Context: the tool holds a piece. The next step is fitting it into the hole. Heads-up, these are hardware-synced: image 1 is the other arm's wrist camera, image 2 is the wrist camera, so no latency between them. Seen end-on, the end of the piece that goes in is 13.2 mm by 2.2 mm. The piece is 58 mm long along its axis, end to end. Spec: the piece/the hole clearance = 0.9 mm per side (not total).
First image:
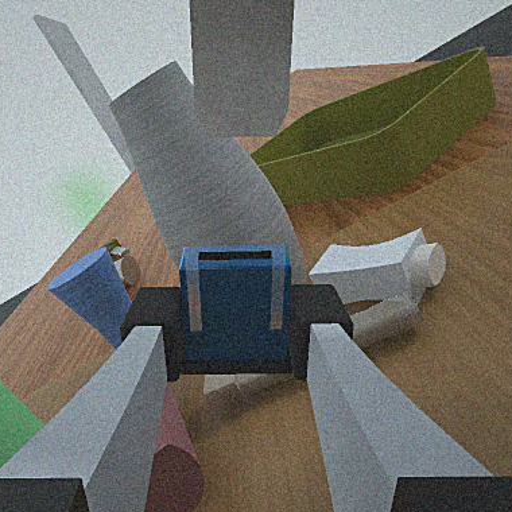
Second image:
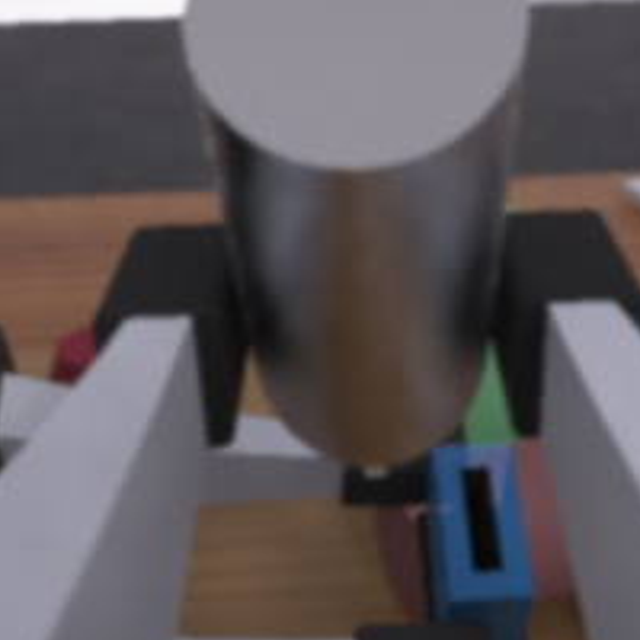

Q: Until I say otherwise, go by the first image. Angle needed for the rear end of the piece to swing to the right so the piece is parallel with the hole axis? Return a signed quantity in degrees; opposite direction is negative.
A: 0

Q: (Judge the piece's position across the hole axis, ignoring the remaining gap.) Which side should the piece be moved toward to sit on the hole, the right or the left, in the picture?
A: left

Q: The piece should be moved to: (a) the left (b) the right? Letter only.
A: a

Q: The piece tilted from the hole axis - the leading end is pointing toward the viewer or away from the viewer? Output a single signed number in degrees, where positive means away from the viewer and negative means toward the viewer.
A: 0

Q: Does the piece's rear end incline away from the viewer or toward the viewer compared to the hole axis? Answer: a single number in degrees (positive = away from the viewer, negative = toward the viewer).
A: 0

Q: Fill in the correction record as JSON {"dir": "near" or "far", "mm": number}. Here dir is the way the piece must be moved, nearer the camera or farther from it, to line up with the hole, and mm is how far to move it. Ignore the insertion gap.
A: {"dir": "far", "mm": 13.5}

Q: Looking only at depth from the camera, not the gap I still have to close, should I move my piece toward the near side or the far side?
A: Toward the far side.

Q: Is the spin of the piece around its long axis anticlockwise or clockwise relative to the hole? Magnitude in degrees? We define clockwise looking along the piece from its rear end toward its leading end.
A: 2° clockwise

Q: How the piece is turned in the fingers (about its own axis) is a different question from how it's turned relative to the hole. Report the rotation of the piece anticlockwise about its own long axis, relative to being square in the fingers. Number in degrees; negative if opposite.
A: 0
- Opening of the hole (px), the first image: (235, 255)
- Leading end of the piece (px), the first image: (241, 135)
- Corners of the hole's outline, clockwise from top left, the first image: (198, 252), (271, 250), (272, 258), (197, 260)
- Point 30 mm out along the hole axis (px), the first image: (232, 89)
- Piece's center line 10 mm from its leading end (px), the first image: (241, 56)
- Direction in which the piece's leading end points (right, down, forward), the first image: [0.02, 0.82, 0.57]
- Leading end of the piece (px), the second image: (374, 436)
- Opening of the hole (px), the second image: (481, 517)
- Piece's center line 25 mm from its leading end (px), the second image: (368, 302)
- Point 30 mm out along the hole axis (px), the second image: (498, 396)
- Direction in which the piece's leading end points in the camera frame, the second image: [0.05, 0.56, 0.83]
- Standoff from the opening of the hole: 25.1 mm
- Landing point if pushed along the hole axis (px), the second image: (378, 532)
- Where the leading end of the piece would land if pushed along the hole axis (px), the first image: (241, 286)

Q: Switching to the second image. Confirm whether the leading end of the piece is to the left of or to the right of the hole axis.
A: Left

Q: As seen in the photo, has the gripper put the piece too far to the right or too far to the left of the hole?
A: It has put it too far to the left.
